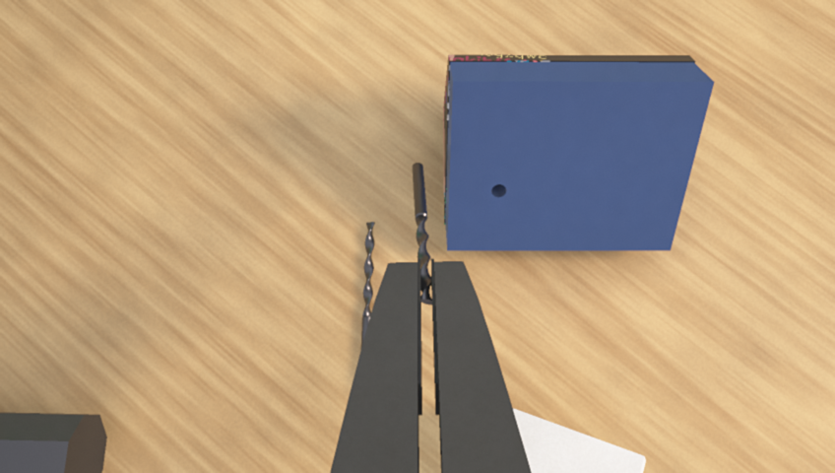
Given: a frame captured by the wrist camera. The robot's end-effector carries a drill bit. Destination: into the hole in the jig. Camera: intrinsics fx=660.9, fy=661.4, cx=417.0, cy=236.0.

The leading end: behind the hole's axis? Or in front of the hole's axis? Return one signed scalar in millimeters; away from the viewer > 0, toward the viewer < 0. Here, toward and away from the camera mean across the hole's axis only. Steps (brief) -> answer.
Leading end at (417, 166), hole at (498, 190)
Gap along the axis ≈ 1.6 mm
Pushed straight in, it lands at (417, 164)
Its miss has a component of 36.2 px toward the viewer
Scale that way ≈ 3.02 px/mm
Offset = 36.2 / 3.02 = 12.0 mm
Final answer: -12.0
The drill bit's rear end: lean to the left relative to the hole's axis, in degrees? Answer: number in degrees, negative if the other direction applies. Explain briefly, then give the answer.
Leading end at (417, 166)
50 mm back along its center line: (425, 282)
If it were straight, that would be at (418, 270)
The difference has a component of 5.8 px to the right
At about 4.44 px/mm, that's 5.8 / 4.44 = 1.3 mm
Its rear end leans asin(1.3 / 50) = 1° that way, so its leading end points to the left
Final answer: -1
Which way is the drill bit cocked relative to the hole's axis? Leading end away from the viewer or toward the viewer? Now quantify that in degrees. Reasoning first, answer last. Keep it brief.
If it were straight, the drill bit would be seen about 27° from end-on
It's seen about 31° from end-on
Its rear end leans 31 - 27 = 4° away from the viewer, so its leading end points toward the viewer
Final answer: 4 degrees toward
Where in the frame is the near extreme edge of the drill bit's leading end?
(416, 161)
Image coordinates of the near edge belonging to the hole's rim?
(498, 184)
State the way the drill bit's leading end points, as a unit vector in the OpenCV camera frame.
[-0.04, -0.61, 0.79]
